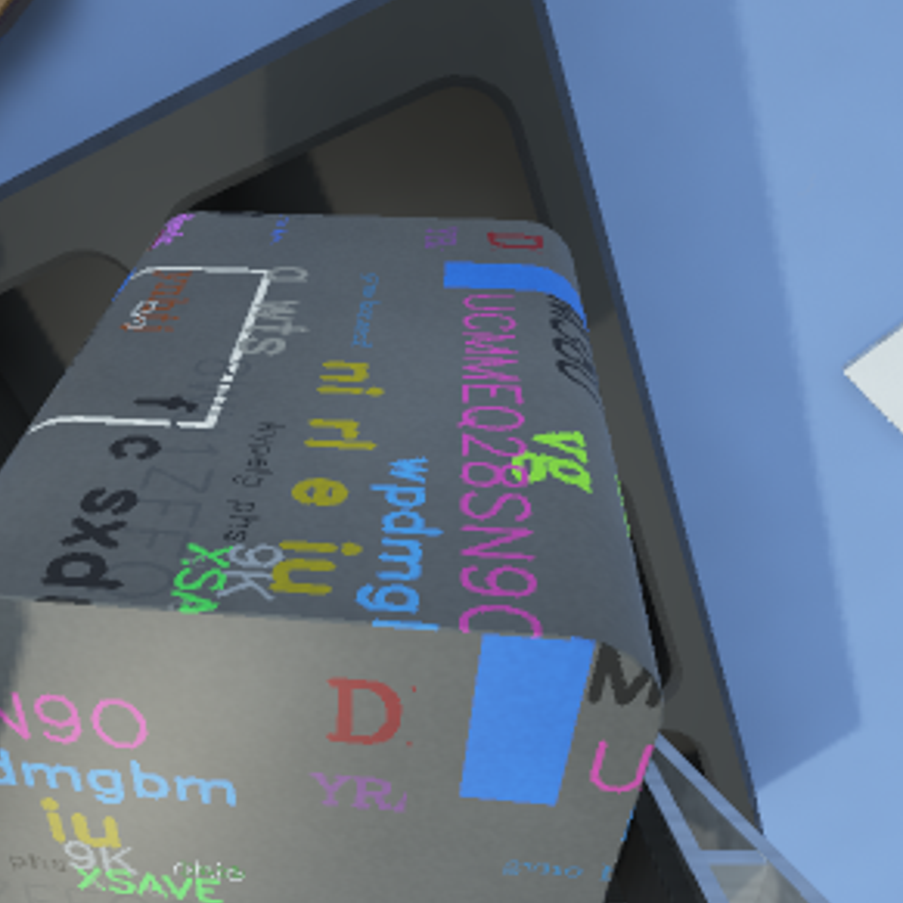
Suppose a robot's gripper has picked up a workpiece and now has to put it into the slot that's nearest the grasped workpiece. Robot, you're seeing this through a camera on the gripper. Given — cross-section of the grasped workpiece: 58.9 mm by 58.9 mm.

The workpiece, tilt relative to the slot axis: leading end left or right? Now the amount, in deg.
Left, 4°
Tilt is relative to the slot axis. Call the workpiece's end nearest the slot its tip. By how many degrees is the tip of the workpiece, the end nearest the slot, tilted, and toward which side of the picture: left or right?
4° to the left
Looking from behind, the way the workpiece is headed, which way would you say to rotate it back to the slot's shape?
Counterclockwise.
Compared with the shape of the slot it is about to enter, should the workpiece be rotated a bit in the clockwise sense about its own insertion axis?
No
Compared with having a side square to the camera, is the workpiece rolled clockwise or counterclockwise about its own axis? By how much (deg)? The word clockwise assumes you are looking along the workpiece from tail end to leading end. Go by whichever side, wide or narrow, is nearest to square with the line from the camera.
Counterclockwise, 8°
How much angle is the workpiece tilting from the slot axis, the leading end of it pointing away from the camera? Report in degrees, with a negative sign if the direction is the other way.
-1
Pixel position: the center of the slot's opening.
(378, 324)
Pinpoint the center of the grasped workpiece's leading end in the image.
(352, 414)
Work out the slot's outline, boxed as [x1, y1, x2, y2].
[152, 68, 597, 510]
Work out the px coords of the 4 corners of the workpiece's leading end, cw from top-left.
(143, 209), (583, 221), (522, 579), (181, 556)
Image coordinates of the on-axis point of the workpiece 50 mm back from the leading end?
(315, 624)
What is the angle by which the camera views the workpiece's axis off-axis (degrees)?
29°
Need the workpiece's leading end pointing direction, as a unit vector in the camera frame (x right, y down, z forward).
[0.13, -0.66, 0.74]
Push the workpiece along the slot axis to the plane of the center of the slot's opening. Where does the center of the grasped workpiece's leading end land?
(381, 324)
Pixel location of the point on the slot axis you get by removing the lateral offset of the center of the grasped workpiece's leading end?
(349, 413)
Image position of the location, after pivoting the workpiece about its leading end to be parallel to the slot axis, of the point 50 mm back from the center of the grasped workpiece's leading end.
(288, 612)
